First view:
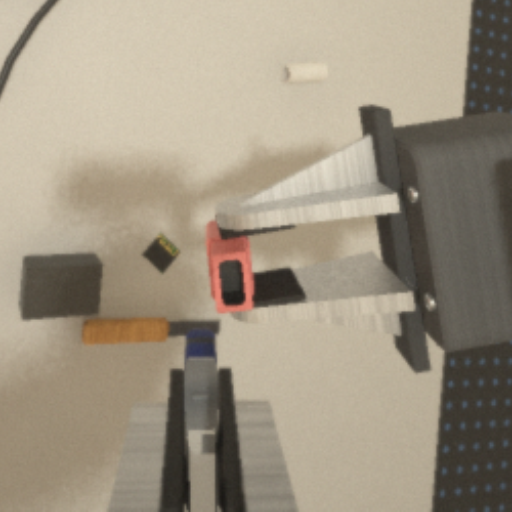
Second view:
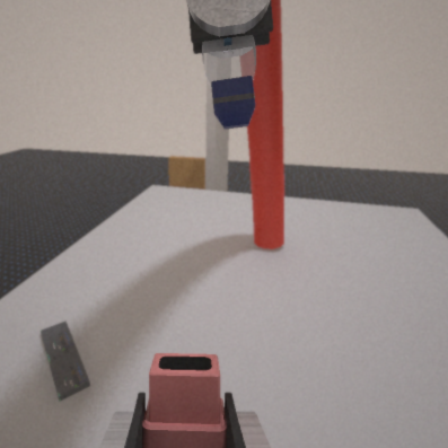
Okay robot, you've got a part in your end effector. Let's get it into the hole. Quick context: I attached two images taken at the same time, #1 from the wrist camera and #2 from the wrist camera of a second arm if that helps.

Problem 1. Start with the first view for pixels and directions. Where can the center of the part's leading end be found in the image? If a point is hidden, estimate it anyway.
(200, 346)
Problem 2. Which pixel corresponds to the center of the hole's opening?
(232, 282)
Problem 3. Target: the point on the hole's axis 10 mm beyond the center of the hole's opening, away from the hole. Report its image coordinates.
(233, 297)
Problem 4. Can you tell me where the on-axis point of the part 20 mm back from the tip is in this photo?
(201, 423)
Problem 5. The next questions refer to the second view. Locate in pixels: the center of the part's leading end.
(236, 126)
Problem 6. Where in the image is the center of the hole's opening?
(185, 362)
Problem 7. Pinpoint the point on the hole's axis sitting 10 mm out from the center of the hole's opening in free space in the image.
(185, 324)
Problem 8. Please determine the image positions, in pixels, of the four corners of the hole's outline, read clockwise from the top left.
(160, 355), (211, 356), (212, 370), (157, 369)
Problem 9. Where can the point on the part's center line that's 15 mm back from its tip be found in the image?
(230, 77)
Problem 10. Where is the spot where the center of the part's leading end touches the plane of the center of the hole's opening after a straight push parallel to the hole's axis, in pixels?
(237, 350)
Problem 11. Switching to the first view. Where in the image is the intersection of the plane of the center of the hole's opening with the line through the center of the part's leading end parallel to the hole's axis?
(201, 237)
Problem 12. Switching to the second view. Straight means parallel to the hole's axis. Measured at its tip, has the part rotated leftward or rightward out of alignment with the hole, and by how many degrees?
Rightward, 6°
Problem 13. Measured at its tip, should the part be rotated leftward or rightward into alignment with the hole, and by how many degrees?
Leftward, 6°
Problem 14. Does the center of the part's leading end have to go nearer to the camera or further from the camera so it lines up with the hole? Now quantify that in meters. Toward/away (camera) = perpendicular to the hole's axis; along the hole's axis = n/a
0.0086 m nearer
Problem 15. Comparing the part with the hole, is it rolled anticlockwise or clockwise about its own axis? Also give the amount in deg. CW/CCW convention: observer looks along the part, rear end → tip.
5° clockwise
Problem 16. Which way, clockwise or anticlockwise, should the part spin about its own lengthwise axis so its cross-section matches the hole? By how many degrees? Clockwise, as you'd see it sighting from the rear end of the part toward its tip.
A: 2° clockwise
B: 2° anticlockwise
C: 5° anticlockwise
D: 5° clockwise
C
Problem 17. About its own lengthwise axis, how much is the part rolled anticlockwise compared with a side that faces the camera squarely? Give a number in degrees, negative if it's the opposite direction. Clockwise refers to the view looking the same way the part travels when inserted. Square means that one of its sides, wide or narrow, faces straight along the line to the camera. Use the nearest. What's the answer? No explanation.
3
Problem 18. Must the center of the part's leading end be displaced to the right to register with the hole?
No
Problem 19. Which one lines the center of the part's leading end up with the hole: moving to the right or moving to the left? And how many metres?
0.0144 m left
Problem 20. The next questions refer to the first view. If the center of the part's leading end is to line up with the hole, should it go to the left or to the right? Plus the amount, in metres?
0.0085 m right
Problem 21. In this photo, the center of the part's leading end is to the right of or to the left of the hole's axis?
Left
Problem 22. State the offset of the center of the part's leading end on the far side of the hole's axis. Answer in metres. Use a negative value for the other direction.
-0.0144
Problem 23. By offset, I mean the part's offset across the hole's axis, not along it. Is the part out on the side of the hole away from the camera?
No
